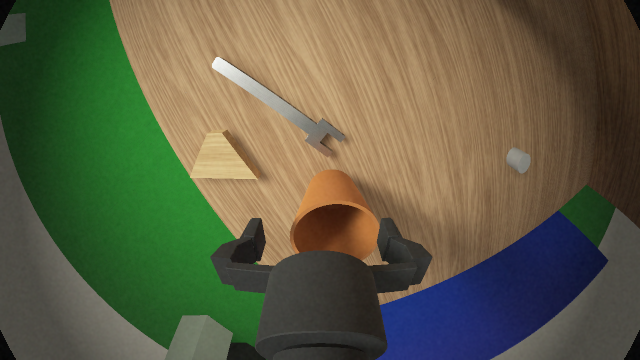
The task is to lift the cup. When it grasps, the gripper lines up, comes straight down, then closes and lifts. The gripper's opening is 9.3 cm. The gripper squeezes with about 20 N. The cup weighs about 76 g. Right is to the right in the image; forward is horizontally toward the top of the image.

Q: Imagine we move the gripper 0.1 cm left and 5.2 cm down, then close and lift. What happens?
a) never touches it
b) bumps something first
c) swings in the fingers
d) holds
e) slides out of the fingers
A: b

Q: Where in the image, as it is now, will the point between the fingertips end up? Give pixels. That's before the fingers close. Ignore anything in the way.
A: (320, 197)

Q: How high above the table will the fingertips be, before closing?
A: 6.3 cm

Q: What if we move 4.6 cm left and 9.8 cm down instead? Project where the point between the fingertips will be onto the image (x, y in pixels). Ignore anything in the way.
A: (282, 177)

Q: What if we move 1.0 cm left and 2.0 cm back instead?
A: (309, 249)

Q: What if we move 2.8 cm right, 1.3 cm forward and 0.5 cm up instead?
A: (358, 222)

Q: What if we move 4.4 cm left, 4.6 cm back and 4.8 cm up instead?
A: (265, 311)
